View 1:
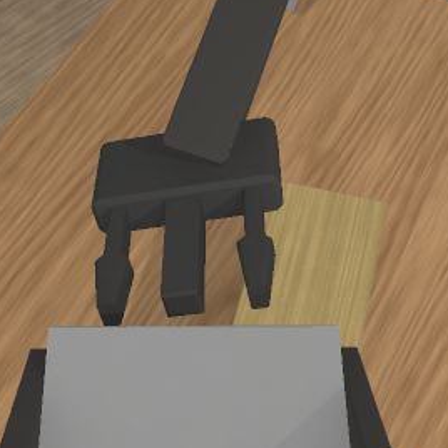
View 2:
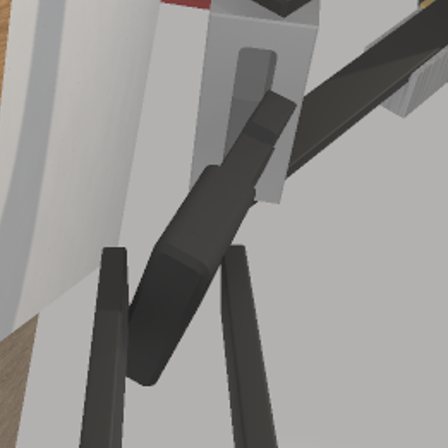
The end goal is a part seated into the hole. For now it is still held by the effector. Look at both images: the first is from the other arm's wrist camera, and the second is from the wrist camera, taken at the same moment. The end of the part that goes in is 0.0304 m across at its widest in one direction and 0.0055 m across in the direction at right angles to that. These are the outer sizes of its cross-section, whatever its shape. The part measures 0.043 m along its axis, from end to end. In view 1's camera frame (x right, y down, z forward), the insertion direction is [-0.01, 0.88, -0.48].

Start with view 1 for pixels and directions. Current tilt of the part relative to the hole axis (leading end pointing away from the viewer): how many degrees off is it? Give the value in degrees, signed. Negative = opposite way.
-17

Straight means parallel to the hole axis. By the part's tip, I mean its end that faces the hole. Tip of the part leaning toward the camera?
Yes

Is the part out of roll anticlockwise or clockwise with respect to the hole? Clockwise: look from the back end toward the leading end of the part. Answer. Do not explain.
clockwise

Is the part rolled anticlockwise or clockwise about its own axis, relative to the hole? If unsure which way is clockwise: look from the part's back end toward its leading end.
clockwise

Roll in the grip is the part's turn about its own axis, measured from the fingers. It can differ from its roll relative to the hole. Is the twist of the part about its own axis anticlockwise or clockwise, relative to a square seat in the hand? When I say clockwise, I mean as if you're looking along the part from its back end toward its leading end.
clockwise

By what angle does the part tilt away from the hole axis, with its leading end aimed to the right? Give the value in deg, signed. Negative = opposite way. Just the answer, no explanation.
-1

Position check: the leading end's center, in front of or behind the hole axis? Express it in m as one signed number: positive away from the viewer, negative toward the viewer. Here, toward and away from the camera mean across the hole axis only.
-0.002

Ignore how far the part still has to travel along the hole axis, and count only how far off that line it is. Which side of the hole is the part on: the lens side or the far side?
the lens side
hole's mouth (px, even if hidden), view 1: (193,349)
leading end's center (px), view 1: (182,305)
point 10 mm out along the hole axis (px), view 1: (193,293)
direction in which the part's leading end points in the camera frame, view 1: [-0.04, 0.70, -0.72]
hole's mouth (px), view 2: (247,117)
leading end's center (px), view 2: (256,150)
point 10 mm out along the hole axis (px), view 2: (243,154)
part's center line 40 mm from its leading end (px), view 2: (162,308)
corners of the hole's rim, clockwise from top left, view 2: (239,45), (278,51), (254,180), (220,175)
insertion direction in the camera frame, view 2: [0.17, -0.68, 0.71]
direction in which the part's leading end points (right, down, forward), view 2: [0.45, -0.59, 0.67]
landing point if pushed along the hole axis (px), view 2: (259,126)
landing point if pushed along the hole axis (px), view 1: (182,343)

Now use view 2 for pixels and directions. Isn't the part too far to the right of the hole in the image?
Yes

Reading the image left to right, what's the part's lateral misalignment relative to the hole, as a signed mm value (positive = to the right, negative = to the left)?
+2 mm
